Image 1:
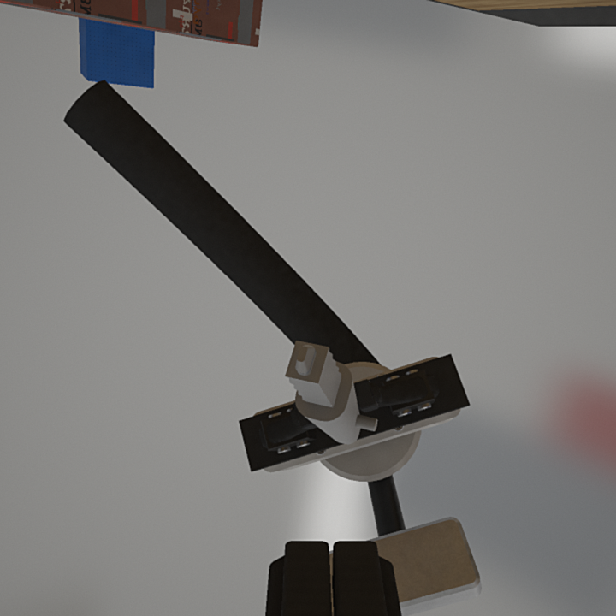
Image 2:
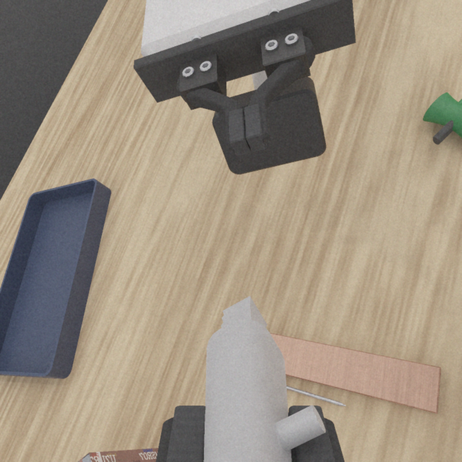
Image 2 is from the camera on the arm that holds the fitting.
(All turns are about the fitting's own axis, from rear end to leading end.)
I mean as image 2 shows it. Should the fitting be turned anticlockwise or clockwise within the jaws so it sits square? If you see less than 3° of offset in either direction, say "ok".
clockwise
